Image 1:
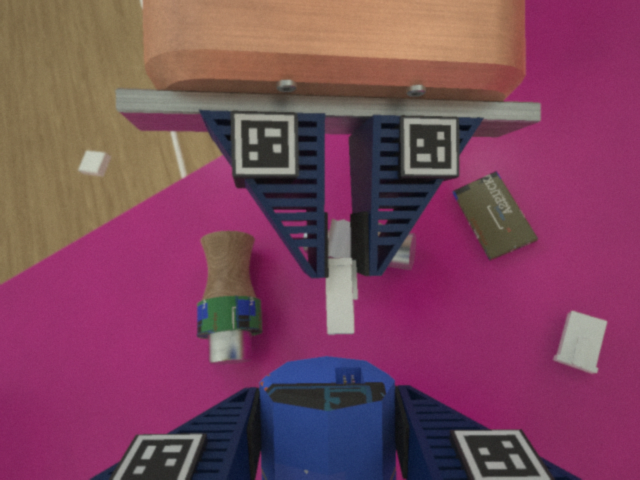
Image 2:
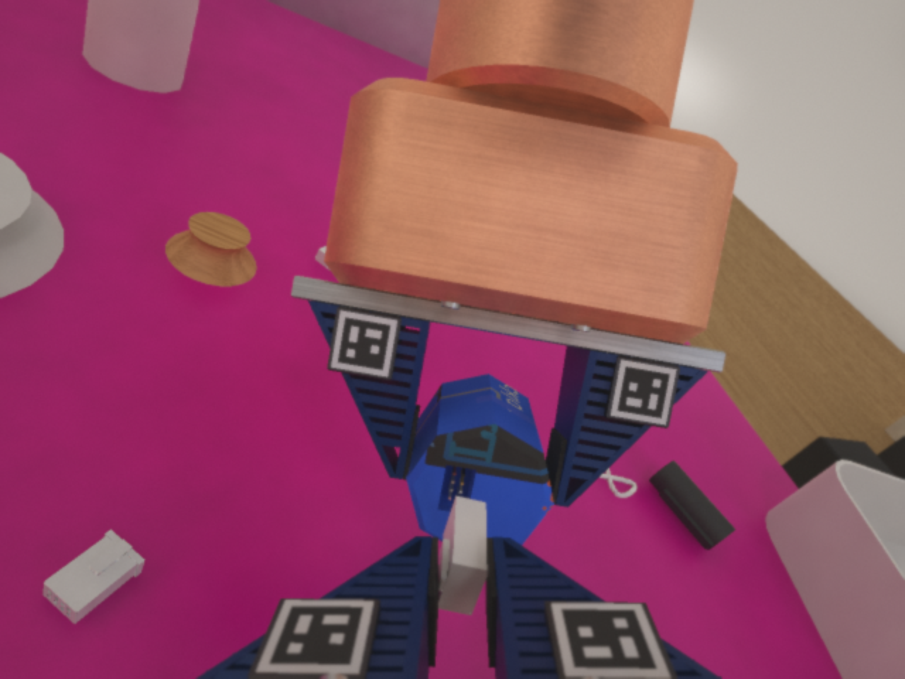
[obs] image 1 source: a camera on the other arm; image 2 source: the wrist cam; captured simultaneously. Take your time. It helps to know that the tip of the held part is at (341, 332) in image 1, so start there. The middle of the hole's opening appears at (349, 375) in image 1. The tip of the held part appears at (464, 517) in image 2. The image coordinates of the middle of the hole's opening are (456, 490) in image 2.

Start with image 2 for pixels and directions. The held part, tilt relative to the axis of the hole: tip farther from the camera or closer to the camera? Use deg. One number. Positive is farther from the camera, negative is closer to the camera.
-11
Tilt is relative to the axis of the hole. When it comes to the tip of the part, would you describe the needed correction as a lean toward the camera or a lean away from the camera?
Away
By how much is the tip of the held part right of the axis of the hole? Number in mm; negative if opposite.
2.0
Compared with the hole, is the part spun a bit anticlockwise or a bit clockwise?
clockwise
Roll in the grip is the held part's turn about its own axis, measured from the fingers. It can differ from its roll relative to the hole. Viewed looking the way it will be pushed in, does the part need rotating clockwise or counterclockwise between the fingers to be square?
counterclockwise
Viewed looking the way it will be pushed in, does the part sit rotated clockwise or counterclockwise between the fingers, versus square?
clockwise
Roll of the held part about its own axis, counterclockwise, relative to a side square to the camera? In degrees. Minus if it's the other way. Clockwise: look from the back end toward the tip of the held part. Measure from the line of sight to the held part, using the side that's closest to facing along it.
-13
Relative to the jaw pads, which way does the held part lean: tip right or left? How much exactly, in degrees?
Right, 1 degree
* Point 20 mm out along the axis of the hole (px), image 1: (347, 308)
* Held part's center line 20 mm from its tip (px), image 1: (339, 266)
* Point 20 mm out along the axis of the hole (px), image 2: (455, 533)
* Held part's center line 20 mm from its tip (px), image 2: (462, 584)
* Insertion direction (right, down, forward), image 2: [0.02, -0.27, 0.96]
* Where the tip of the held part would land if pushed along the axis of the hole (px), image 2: (464, 491)
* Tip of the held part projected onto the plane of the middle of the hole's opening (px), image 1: (342, 375)
